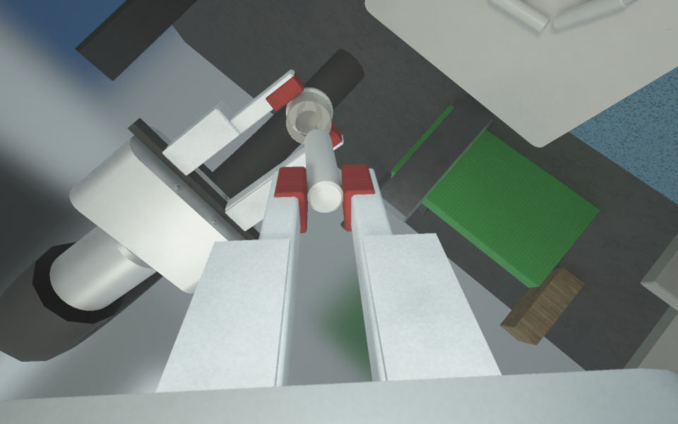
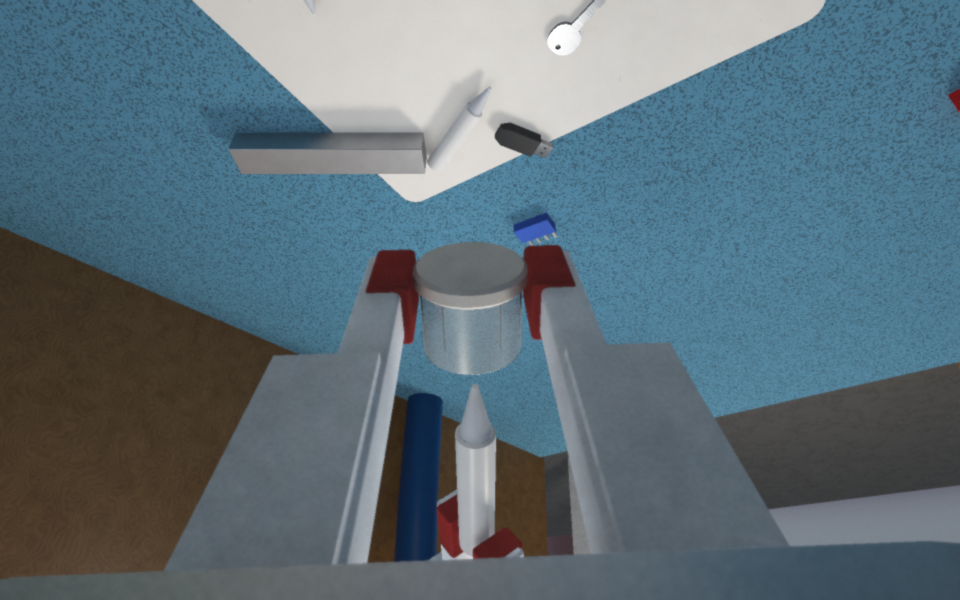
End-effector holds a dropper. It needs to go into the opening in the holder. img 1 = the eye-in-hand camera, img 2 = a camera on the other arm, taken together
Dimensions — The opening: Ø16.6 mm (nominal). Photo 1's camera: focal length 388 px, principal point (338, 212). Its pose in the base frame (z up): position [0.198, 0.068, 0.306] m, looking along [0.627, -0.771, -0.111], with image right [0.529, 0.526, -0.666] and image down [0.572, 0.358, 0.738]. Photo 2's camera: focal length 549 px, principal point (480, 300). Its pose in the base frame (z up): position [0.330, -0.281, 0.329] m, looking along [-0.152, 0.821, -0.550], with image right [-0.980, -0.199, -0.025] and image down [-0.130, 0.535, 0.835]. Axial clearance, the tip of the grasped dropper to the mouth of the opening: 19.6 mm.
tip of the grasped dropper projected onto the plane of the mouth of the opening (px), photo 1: (316, 117)
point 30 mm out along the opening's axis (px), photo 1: (307, 142)
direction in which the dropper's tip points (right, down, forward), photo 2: [0.00, -0.84, -0.54]
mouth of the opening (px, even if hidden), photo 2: (472, 346)
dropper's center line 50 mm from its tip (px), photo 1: (321, 164)
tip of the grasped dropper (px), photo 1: (316, 128)
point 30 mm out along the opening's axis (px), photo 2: (475, 424)
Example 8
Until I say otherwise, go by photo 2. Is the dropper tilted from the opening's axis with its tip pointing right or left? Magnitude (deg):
right, 0.9°
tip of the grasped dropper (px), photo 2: (475, 386)
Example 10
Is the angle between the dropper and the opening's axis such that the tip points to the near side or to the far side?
near side
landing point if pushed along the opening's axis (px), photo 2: (473, 334)
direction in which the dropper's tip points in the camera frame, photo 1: [-0.09, -0.51, 0.86]
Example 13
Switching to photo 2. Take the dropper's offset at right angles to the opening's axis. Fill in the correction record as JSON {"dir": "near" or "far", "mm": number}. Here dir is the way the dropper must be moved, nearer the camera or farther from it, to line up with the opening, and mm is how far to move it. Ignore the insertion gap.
{"dir": "near", "mm": 5.9}
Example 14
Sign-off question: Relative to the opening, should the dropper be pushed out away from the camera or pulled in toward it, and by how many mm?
In toward the camera, 5.9 mm
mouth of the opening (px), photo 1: (308, 123)
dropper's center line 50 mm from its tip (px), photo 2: (476, 489)
